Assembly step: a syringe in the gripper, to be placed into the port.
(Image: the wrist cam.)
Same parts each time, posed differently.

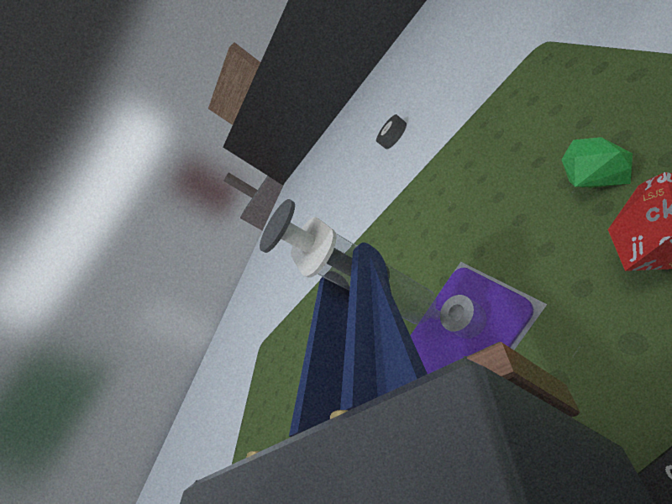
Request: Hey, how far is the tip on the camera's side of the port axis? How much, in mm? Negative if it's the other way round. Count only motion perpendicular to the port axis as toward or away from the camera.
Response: -7.8
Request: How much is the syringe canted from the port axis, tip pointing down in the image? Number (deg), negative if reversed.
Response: 0
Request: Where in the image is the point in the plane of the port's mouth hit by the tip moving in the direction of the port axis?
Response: (438, 316)
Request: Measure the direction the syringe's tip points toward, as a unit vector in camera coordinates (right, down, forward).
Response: [0.78, 0.44, 0.44]
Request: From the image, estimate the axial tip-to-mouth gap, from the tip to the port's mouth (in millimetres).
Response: 0.9 mm

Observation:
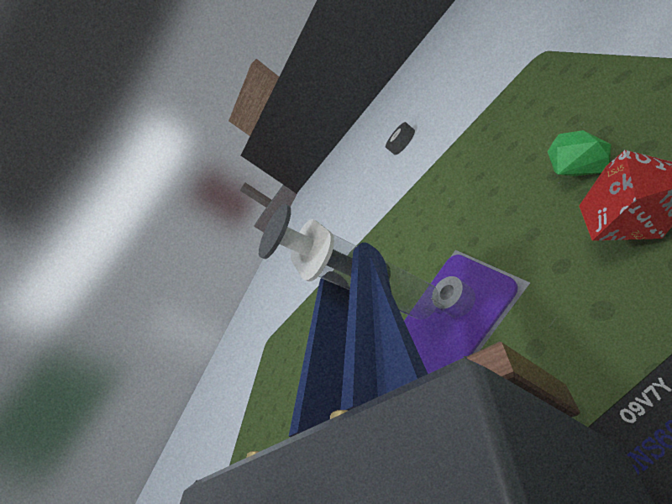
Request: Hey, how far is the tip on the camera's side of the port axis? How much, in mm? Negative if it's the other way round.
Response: 3.6
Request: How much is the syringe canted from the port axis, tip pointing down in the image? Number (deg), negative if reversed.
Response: -6
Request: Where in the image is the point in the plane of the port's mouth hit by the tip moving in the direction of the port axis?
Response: (441, 309)
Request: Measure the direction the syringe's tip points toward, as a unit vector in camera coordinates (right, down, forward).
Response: [0.81, 0.39, 0.44]
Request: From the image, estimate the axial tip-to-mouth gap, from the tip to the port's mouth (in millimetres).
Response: 0.4 mm

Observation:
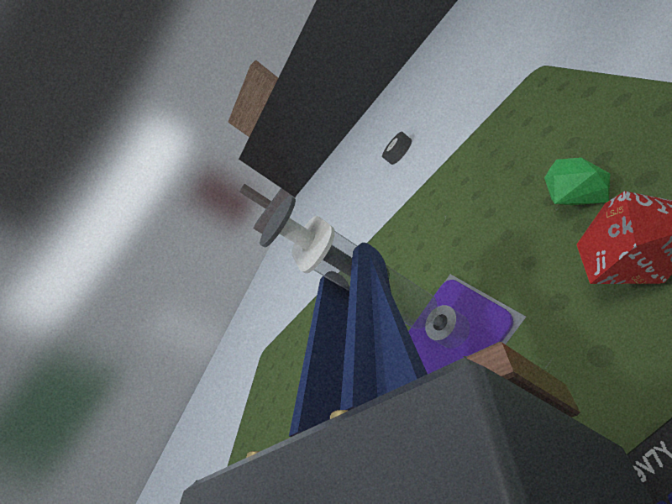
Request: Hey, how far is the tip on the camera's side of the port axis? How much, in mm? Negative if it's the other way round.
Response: 0.0
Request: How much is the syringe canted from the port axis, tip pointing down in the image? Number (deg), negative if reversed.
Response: 0
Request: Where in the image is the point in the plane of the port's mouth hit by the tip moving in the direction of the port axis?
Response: (440, 322)
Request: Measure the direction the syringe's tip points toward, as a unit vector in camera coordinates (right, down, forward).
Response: [0.78, 0.49, 0.39]
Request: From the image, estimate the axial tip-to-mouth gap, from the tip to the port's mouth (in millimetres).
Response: 1.0 mm

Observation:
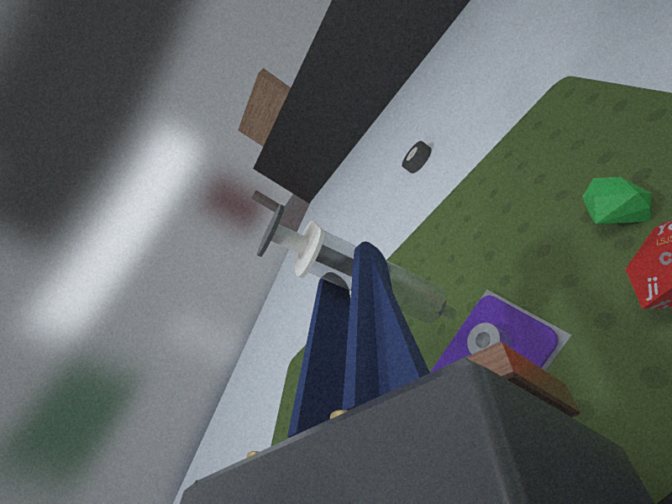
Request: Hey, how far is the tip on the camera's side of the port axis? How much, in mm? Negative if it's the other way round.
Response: 1.0
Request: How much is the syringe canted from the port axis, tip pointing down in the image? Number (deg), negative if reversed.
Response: -5
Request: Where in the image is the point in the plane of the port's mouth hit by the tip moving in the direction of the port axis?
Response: (488, 334)
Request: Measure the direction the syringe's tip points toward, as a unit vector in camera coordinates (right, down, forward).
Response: [0.87, 0.40, 0.30]
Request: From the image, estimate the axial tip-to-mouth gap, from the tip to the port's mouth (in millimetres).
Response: 25.0 mm

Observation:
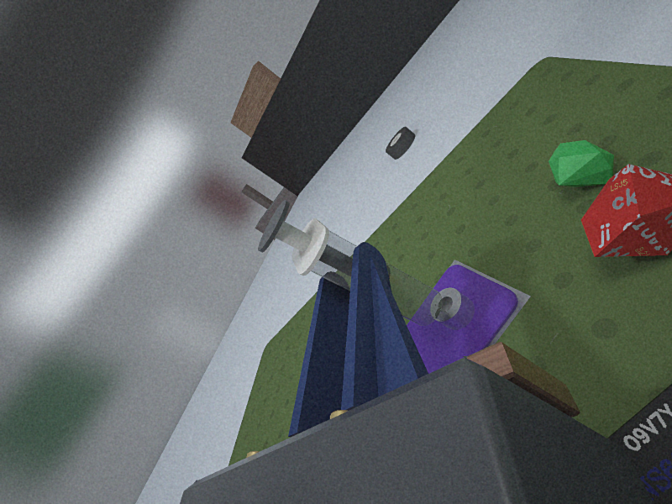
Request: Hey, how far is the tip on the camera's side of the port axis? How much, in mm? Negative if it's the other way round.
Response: 5.6
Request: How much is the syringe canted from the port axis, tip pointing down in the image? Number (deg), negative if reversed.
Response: -4
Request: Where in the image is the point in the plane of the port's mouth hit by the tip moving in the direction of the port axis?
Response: (446, 317)
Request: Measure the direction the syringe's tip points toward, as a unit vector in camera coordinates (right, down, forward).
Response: [0.83, 0.44, 0.34]
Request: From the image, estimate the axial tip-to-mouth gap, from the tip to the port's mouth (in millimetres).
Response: 0.3 mm

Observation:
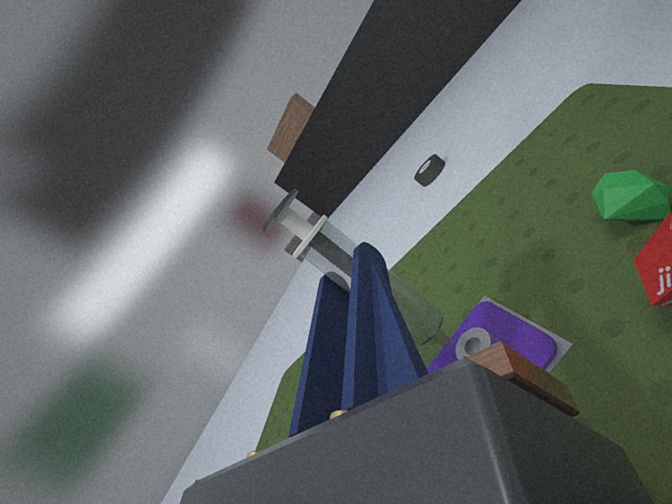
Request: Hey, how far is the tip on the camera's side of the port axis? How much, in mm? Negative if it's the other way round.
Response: -0.1
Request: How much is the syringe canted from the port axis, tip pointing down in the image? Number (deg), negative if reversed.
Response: 4
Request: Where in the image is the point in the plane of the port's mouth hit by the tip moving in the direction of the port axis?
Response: (465, 355)
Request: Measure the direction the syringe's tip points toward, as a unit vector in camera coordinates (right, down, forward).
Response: [0.78, 0.62, 0.12]
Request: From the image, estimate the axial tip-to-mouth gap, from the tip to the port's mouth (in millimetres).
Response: 10.4 mm

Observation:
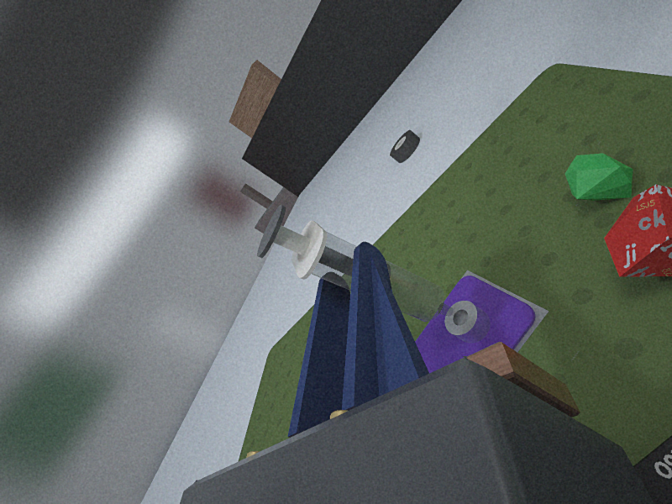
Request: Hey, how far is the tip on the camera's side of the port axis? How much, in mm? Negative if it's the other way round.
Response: 0.9
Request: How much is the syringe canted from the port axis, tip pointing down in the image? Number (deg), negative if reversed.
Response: -7
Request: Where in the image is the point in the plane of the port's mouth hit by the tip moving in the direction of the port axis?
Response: (460, 319)
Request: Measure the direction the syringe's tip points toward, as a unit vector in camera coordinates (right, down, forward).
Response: [0.85, 0.39, 0.34]
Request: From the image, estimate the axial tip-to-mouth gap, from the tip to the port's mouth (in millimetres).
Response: 8.4 mm

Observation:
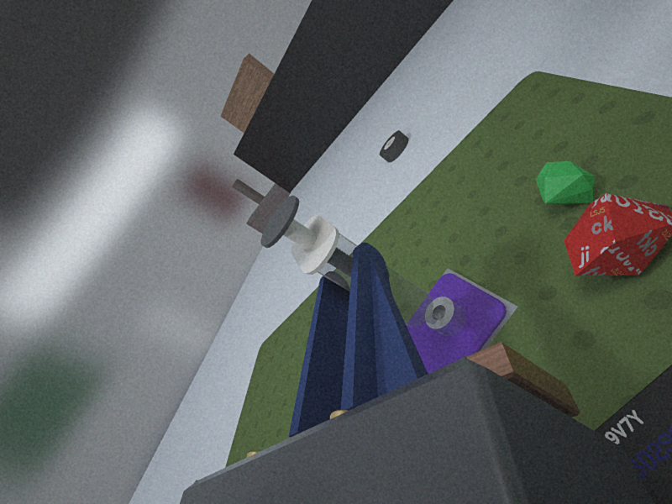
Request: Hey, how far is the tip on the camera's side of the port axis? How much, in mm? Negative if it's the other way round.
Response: 6.4
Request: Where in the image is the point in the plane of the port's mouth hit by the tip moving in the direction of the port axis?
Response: (442, 325)
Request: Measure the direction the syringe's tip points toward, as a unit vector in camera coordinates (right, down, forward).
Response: [0.75, 0.49, 0.45]
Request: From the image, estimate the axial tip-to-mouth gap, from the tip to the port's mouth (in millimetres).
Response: 7.0 mm
